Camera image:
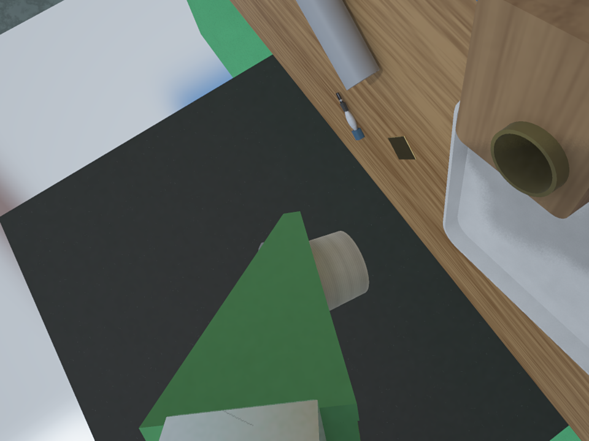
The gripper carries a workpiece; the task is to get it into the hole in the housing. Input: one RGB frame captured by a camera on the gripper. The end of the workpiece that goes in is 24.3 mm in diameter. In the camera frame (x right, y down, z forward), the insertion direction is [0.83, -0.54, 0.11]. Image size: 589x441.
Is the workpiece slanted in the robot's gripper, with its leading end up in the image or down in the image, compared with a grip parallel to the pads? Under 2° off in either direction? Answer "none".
none
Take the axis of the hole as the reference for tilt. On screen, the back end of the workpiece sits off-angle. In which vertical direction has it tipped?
Up
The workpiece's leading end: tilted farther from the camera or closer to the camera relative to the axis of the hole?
farther
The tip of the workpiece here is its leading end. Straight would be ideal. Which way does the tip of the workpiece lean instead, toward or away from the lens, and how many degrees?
Away from the lens, 13°
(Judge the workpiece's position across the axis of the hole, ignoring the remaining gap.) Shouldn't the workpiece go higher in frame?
No
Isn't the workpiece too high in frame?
Yes
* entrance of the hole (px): [521, 164]
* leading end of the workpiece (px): [350, 262]
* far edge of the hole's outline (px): [504, 174]
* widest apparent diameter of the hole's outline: 72 px
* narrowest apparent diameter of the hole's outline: 43 px
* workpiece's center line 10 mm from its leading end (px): [325, 272]
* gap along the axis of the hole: 0.0715 m
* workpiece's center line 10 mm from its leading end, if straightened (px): [327, 278]
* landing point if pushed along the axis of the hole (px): [509, 153]
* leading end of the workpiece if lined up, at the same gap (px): [360, 274]
